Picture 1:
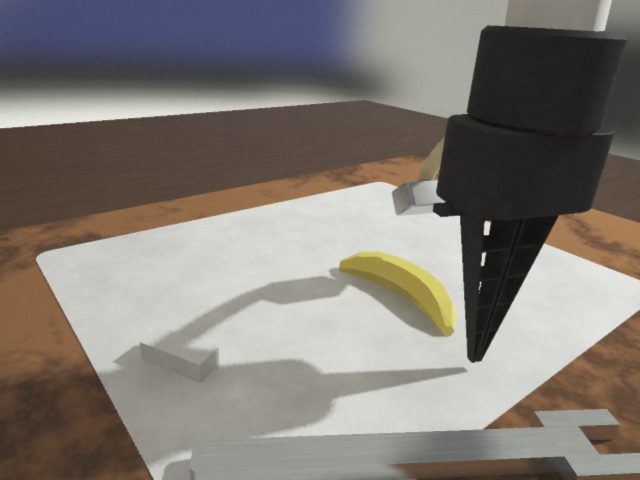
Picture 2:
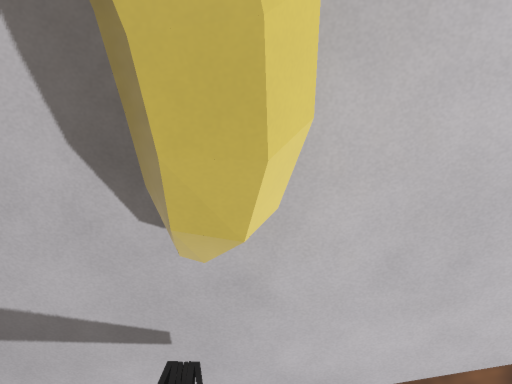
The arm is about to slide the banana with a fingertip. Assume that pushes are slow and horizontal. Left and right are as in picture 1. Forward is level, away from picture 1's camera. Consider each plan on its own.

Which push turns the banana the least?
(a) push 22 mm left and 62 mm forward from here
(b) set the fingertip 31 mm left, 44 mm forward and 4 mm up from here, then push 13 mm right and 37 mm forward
(a)

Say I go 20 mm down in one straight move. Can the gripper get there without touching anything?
No.

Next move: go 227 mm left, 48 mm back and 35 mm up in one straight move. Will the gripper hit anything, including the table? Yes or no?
No
